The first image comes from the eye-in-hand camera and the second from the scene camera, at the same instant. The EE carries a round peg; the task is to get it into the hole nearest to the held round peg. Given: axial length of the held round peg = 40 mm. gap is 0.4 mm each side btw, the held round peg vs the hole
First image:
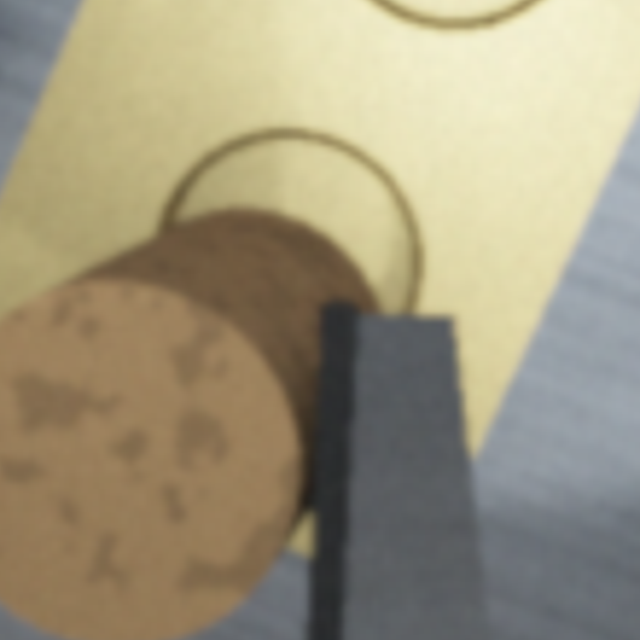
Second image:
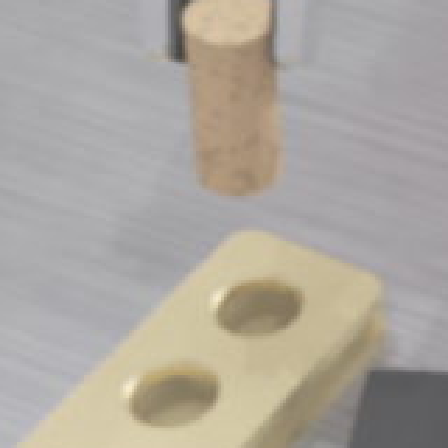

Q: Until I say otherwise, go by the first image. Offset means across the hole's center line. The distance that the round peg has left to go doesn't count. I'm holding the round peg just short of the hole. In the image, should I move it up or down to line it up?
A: up
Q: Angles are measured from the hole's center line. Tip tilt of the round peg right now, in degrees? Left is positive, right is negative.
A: -4°
